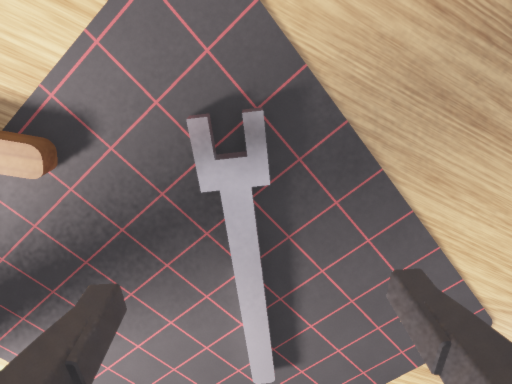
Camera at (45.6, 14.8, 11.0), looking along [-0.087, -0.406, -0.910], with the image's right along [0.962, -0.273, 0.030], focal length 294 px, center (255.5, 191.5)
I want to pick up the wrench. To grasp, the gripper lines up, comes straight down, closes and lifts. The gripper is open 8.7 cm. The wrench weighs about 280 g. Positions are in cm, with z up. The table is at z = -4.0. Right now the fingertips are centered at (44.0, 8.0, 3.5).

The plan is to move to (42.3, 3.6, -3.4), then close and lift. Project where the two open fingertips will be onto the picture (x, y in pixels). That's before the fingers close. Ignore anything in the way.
(175, 272) and (318, 265)

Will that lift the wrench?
Yes

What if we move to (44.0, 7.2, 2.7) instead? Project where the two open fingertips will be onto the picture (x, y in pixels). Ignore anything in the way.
(142, 297) and (380, 285)

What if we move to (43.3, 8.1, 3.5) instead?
(104, 298) and (368, 285)

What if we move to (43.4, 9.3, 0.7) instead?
(122, 225) and (340, 214)

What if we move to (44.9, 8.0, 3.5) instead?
(151, 290) and (417, 277)
